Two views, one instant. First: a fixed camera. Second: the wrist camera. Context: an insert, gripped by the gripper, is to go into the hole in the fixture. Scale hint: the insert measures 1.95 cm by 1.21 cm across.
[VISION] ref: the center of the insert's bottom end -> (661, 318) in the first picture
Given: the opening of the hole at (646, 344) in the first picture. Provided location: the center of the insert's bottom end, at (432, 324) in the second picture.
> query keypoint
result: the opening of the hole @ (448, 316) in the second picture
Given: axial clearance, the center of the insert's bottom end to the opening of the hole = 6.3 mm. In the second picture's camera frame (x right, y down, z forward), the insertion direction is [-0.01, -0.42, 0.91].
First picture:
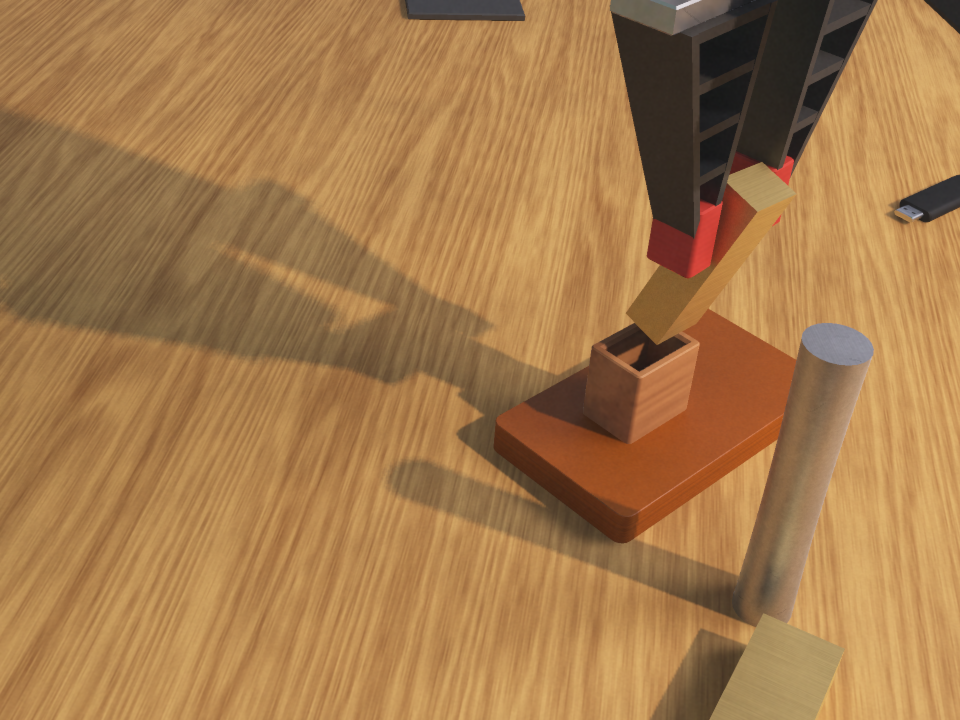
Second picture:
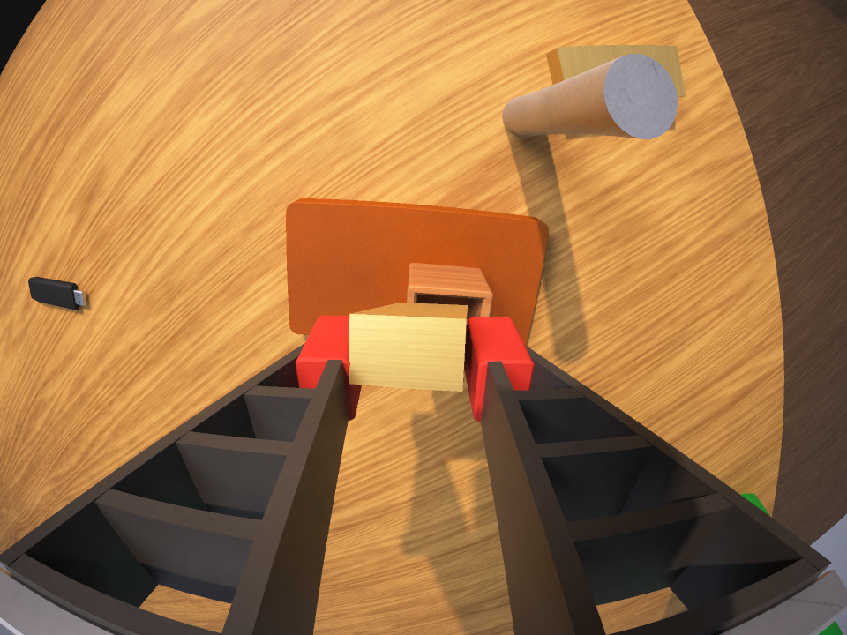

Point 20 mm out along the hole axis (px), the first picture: (656, 282)
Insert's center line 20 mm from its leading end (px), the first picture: (699, 267)
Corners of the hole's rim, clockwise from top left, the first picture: (604, 346), (652, 320), (687, 341), (639, 368)
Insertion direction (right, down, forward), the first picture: [-0.06, 0.80, 0.60]
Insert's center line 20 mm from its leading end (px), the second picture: (424, 332)
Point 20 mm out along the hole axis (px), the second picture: (453, 349)
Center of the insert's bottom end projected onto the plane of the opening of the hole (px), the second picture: (431, 315)
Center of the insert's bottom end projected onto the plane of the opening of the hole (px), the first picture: (658, 337)
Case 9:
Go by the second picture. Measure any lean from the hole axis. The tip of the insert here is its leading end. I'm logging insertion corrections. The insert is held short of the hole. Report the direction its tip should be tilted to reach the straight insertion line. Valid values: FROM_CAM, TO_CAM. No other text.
TO_CAM
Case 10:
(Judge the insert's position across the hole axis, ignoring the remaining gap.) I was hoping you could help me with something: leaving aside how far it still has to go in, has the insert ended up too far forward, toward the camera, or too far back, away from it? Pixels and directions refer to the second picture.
forward
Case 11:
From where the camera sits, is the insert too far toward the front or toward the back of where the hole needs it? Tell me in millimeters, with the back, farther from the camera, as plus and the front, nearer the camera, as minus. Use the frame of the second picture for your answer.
-1 mm
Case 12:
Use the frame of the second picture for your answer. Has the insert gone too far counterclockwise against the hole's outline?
Yes
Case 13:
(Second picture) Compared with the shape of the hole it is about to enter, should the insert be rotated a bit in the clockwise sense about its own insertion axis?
Yes
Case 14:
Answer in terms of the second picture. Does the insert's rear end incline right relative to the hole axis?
No
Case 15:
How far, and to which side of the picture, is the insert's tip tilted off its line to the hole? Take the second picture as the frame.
5° to the right
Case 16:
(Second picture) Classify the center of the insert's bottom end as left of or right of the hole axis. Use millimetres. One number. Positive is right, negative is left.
-5
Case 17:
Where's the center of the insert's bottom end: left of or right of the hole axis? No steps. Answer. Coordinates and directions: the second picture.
Left
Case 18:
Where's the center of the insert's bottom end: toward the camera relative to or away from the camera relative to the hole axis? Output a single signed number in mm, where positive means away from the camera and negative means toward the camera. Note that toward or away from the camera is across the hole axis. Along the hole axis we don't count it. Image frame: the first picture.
4
